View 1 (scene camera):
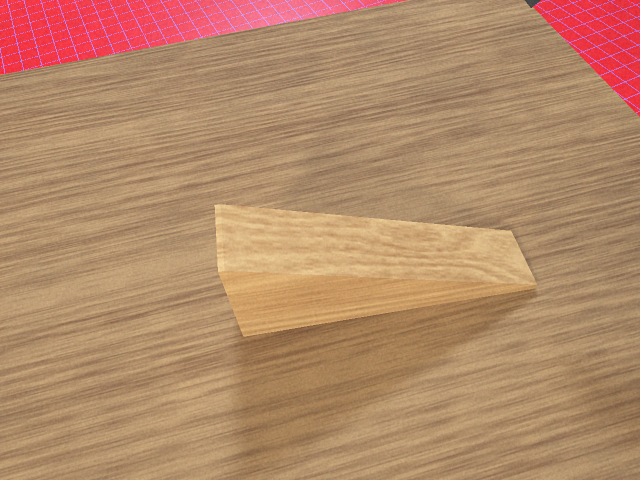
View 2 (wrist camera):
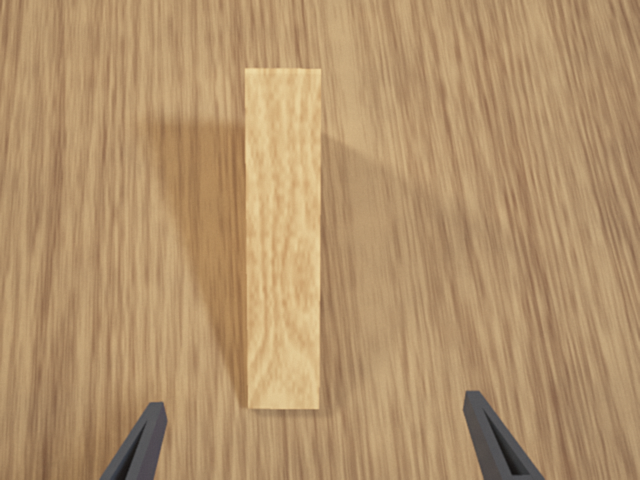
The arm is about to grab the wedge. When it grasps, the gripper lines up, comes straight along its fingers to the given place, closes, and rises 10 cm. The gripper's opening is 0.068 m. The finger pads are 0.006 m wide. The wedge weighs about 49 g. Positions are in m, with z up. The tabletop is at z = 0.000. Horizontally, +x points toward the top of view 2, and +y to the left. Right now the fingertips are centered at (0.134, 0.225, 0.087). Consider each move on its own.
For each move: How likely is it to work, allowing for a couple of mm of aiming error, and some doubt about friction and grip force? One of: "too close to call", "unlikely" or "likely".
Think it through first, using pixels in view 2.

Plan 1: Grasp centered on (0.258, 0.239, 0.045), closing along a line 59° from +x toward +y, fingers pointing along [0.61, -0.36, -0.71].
Open fingertips: (201, 6) and (359, 89)
Their height above the table: 0.045 m
Way in: clear.
The fingers overlap it by 0.007 m from their tips.
They meet a corner or a slope.
That's too steep for friction to hold.
Answer: unlikely

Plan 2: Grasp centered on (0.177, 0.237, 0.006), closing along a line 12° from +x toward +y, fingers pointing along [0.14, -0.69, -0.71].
Open fingertips: (269, 205) and (301, 371)
Their height above the table: 0.006 m
Way in: a finger hits the wedge at (251, 200).
Answer: unlikely
